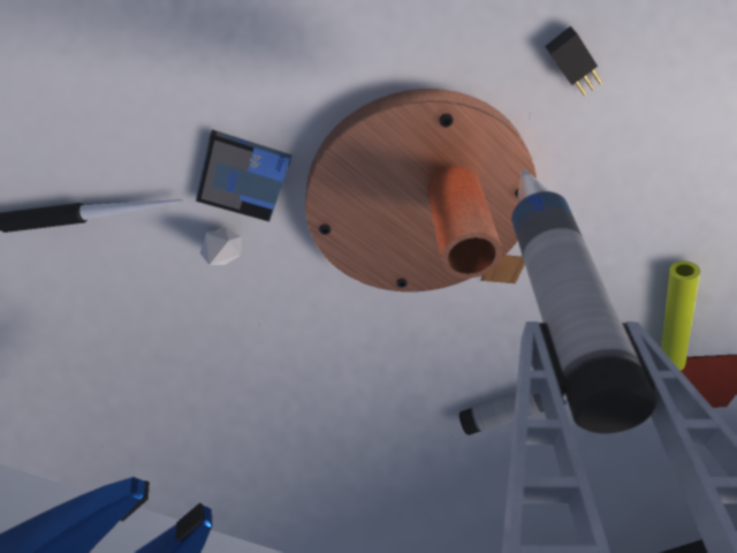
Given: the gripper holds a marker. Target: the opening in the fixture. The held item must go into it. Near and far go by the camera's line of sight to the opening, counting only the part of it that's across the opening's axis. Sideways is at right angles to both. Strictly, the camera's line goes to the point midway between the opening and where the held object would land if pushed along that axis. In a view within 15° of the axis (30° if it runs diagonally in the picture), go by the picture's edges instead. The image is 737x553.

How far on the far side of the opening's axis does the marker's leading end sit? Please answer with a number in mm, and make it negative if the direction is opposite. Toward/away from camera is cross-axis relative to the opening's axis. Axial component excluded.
-29.7
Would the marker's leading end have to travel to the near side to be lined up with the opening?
No
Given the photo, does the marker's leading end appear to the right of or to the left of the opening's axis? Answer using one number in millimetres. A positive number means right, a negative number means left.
+27.3
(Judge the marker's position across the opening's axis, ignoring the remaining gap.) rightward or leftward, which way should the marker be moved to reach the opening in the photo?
leftward
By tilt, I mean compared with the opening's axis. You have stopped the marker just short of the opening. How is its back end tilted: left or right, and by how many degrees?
Left, 2.3°
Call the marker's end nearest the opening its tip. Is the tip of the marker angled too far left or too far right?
Too far right
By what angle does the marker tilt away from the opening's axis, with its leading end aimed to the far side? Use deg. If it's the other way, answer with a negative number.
+1.1
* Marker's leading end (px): [523, 171]
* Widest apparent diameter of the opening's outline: 49 px
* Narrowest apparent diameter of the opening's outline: 35 px
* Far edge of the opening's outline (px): [478, 272]
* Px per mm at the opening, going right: 2.6
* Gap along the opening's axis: 0.2 mm
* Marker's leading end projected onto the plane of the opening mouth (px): [523, 171]
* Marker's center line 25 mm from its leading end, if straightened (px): [543, 214]
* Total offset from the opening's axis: 40.4 mm
